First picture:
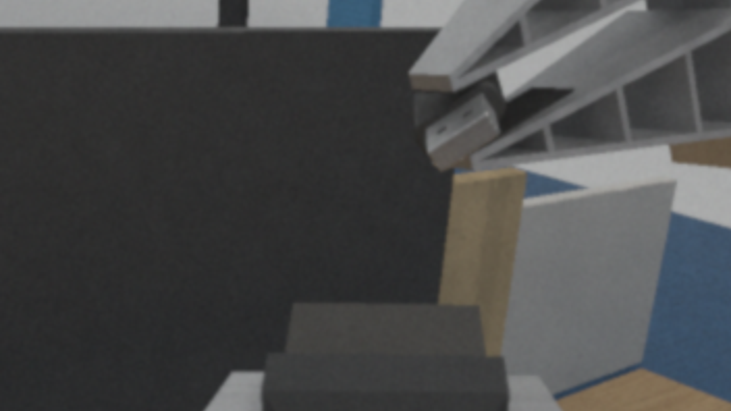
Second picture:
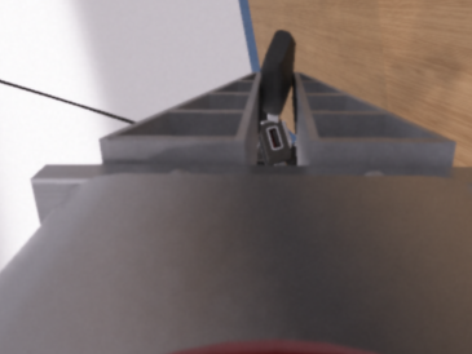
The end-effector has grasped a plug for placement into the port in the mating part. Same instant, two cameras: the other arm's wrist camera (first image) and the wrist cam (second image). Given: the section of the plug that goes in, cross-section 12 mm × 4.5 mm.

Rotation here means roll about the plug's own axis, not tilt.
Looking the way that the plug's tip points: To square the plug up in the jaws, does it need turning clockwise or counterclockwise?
counterclockwise

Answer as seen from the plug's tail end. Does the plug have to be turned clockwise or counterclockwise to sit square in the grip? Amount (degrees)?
counterclockwise, 19°

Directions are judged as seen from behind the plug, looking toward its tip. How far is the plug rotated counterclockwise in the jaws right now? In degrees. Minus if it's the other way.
-19
